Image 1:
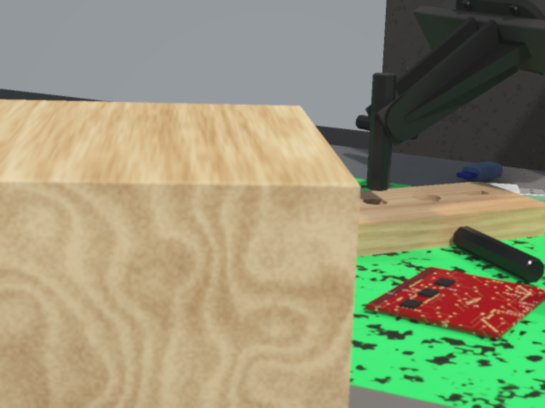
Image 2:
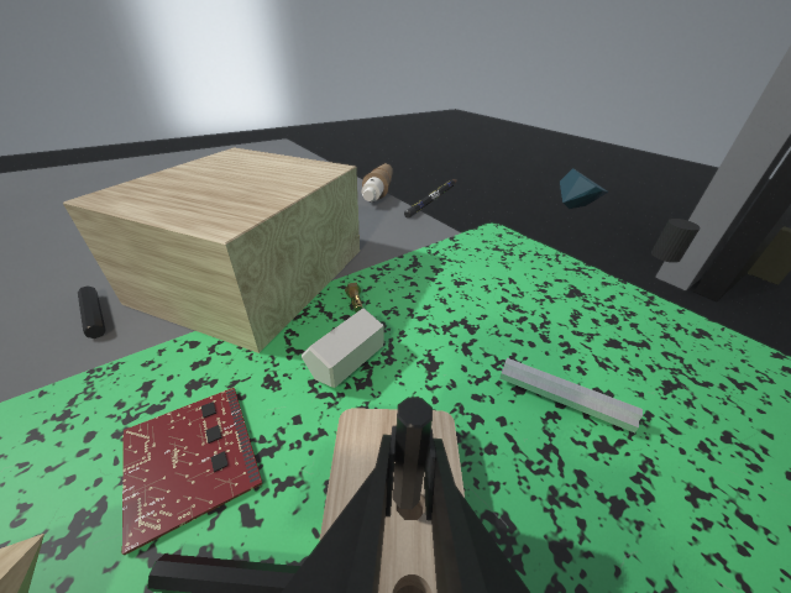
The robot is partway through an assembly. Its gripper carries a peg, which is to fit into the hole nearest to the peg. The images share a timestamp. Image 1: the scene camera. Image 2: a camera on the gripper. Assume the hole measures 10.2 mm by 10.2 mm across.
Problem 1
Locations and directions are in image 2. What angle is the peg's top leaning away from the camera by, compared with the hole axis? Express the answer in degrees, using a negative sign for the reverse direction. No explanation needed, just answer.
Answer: 0.0
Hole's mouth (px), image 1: (375, 201)
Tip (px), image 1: (377, 188)
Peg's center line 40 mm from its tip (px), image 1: (383, 92)
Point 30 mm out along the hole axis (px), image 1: (379, 130)
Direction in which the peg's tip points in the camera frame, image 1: [-0.03, 0.97, 0.24]
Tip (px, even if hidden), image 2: (406, 495)
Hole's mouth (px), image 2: (410, 503)
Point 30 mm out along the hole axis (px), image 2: (416, 459)
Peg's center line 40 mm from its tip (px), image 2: (413, 428)
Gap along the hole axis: 6.0 mm
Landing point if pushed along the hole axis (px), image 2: (405, 503)
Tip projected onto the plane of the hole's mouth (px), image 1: (377, 202)
